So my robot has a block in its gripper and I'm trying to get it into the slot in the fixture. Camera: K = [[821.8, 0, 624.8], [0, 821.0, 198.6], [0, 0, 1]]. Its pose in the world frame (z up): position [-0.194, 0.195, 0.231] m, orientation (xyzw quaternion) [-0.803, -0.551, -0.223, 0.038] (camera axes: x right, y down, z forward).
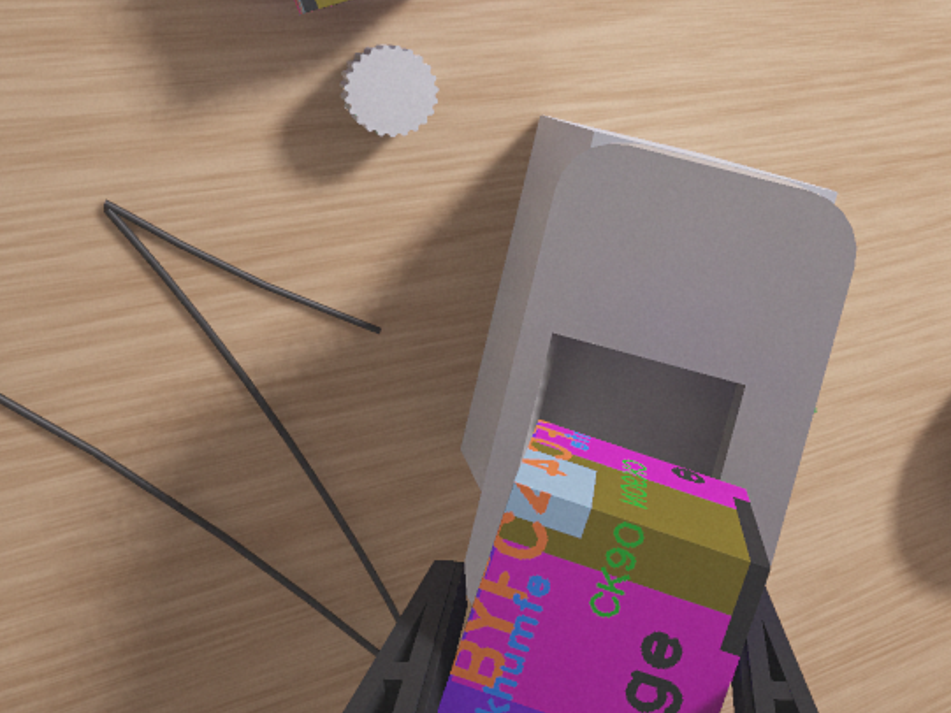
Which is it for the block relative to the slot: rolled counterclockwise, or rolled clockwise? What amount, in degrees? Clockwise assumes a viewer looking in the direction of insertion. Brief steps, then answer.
Across its leading end, its midline runs from (505, 520) to (710, 589)
Matched to the slot, that would run from (502, 528) to (712, 581)
So it's rolled about 4° clockwise
So: Clockwise, 4 deg

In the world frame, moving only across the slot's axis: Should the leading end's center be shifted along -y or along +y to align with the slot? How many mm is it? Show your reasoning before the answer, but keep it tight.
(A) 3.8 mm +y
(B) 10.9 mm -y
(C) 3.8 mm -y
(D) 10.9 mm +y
Move right ≈ -1.3 mm, along [0.46, 0.74, 0.50]
Move farther from the camera ≈ -8.8 mm, along [0.84, -0.54, 0.01]
y: -1.3 × 0.74 + -8.8 × -0.54 = 3.8 mm
So: A

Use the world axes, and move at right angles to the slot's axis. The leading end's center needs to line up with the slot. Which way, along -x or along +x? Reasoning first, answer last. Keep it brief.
Move right ≈ -1.3 mm, along [0.46, 0.74, 0.50]
Move farther from the camera ≈ -8.8 mm, along [0.84, -0.54, 0.01]
x: -1.3 × 0.46 + -8.8 × 0.84 = -8.0 mm
So: -x

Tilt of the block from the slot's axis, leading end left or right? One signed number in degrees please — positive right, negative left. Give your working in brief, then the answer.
Leading end at (607, 555)
20 mm back along its center line: (602, 619)
If it were straight, that would be at (592, 622)
The difference has a component of 8.4 px right
At about 6.74 px/mm, that's 8.4 / 6.74 = 1.2 mm
Its rear end leans asin(1.2 / 20) = 3° that way, so its leading end points left
So: -3

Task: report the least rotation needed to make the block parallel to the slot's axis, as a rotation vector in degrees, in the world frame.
[4, 0, 1]

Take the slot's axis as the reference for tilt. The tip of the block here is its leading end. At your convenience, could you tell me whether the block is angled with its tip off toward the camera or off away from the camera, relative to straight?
Away

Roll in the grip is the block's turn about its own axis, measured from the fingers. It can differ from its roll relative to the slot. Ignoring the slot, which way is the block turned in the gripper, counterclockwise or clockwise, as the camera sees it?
It's turned clockwise in the gripper.

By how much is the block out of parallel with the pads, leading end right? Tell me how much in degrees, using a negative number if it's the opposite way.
0

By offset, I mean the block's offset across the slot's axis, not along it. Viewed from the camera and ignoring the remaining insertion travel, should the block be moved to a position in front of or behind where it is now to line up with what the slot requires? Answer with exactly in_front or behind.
in_front

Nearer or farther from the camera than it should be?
farther
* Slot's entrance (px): (624, 452)
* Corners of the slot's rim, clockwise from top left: (552, 332), (745, 385), (695, 571), (507, 516)
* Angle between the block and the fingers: 21 deg
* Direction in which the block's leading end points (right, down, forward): [0.02, -0.04, 1.00]
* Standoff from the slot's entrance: 24.2 mm
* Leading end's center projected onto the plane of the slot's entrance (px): (620, 495)
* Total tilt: 4 deg
